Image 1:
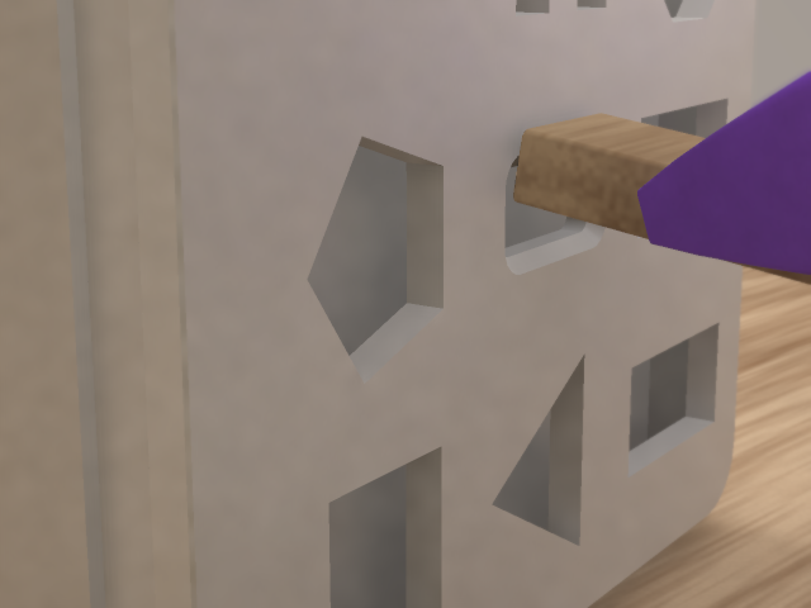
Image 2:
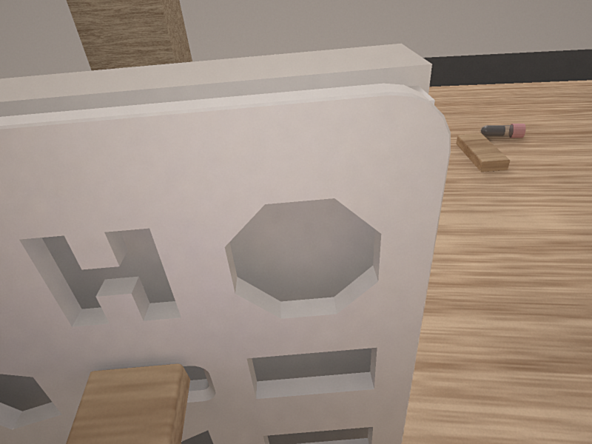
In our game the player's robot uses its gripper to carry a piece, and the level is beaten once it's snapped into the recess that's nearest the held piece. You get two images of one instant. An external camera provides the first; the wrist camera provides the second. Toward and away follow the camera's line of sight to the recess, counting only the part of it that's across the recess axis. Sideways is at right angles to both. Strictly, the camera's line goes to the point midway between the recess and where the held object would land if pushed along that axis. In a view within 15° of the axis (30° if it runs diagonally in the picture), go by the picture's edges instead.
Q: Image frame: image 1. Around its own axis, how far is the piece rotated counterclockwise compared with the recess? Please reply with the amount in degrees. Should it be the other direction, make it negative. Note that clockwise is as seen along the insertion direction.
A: 0
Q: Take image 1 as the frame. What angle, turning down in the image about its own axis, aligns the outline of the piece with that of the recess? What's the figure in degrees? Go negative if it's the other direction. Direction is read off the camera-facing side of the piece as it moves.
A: 0
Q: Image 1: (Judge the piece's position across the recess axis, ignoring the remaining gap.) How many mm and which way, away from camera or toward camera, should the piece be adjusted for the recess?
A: 3.0 mm away from the camera.
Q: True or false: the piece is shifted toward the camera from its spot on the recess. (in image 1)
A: True
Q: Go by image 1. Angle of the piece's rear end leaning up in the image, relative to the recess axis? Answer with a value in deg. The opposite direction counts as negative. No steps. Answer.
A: -9
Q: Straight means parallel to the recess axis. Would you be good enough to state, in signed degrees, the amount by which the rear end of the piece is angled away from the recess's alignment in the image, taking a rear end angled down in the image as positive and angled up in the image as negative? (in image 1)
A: +9°
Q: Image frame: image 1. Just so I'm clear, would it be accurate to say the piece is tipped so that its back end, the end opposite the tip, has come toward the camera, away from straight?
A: No
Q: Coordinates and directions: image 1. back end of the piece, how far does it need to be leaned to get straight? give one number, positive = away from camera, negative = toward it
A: -2°
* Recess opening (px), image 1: [559, 203]
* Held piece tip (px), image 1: [559, 155]
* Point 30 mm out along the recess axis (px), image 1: [778, 226]
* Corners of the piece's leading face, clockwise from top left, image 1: [522, 129], [603, 111], [592, 179], [511, 203]
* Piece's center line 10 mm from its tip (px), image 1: [628, 173]
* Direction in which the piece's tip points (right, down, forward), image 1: [-0.82, -0.27, 0.50]
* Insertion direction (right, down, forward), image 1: [-0.83, -0.13, 0.54]
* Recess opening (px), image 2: [157, 387]
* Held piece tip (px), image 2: [141, 376]
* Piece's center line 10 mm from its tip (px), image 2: [131, 419]
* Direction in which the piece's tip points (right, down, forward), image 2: [-0.06, -0.68, 0.73]
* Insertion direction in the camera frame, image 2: [-0.04, -0.56, 0.82]
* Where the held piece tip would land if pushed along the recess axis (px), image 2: [142, 372]
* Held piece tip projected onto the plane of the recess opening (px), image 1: [553, 155]
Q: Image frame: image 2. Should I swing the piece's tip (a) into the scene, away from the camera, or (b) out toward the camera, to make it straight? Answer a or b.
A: a
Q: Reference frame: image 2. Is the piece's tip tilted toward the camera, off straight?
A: Yes.
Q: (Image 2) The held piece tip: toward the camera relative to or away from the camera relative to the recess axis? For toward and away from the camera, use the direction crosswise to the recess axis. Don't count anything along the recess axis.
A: Toward
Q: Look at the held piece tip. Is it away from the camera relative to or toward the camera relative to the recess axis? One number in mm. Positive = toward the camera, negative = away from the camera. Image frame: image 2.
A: 5.1
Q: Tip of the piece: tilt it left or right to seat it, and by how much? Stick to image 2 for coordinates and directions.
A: Right by 4°
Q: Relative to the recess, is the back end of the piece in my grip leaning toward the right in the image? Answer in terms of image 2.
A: Yes
